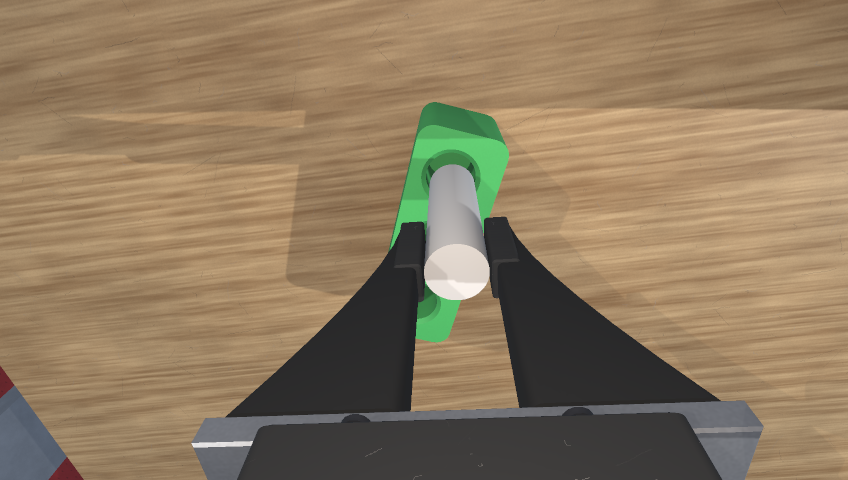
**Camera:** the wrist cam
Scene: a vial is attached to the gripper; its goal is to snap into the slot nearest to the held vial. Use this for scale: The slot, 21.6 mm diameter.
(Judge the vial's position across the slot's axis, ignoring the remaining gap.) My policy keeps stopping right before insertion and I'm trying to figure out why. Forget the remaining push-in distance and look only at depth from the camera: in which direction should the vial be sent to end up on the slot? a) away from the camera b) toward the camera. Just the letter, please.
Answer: b

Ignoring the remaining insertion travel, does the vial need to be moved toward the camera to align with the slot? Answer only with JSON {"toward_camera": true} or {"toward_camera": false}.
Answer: {"toward_camera": true}
